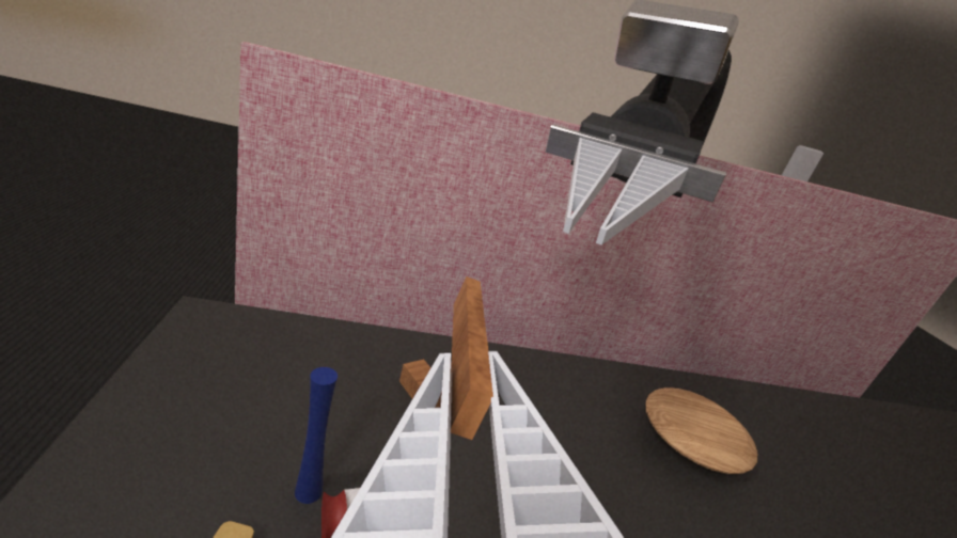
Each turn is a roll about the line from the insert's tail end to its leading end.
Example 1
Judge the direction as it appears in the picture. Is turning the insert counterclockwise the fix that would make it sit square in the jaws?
yes
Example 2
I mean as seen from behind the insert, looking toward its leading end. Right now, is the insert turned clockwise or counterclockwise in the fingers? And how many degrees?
clockwise, 24°
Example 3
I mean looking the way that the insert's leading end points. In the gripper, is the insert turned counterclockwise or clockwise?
clockwise
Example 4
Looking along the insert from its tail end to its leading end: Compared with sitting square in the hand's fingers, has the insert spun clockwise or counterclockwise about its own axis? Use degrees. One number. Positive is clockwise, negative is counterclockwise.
+24
